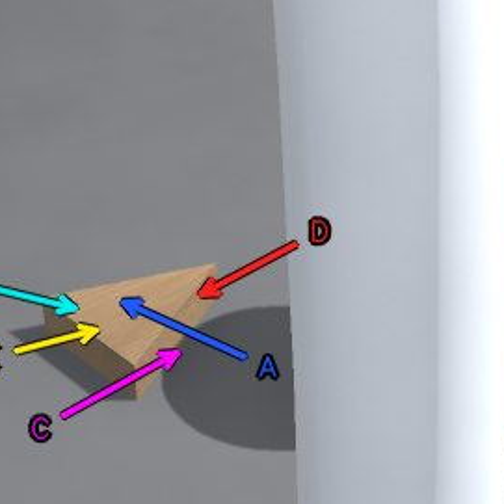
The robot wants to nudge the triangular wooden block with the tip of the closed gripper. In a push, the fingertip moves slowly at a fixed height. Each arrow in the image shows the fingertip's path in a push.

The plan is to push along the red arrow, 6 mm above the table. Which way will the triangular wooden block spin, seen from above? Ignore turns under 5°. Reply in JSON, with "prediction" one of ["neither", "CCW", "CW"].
{"prediction": "neither"}
